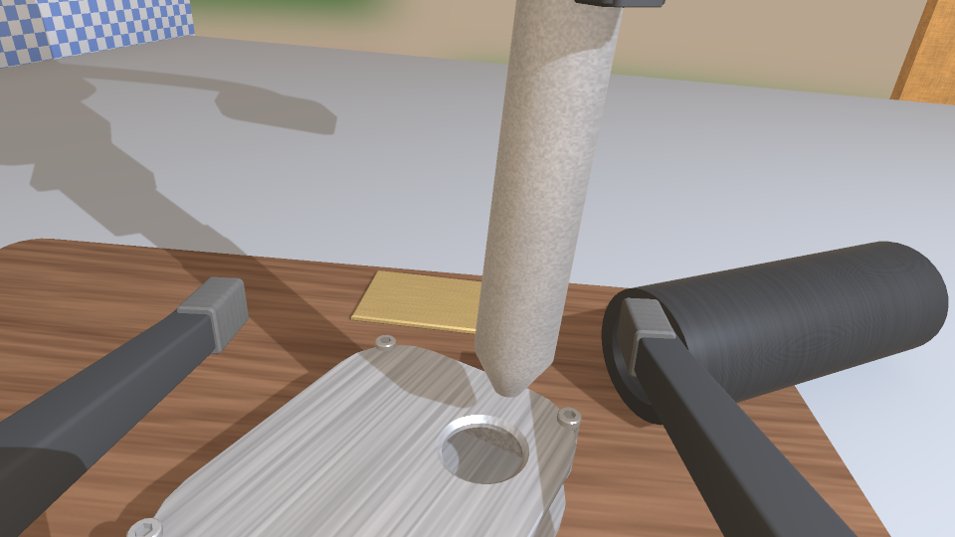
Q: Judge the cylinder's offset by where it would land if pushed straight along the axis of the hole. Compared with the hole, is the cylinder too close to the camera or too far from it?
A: Too far

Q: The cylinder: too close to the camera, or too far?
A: Too far

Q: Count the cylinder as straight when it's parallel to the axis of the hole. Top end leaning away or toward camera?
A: away

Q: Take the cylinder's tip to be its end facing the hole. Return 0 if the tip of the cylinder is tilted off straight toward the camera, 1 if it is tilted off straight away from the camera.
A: 0

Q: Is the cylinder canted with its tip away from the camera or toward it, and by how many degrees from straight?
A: Tip toward the camera, 2°

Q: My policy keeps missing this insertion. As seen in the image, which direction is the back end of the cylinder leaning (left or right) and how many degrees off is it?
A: Right, 2 degrees

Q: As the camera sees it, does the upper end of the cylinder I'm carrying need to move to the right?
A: No

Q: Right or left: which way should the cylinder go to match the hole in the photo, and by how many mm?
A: Left, 4.3 mm

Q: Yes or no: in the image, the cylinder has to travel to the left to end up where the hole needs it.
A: Yes

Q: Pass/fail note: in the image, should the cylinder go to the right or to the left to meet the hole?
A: To the left
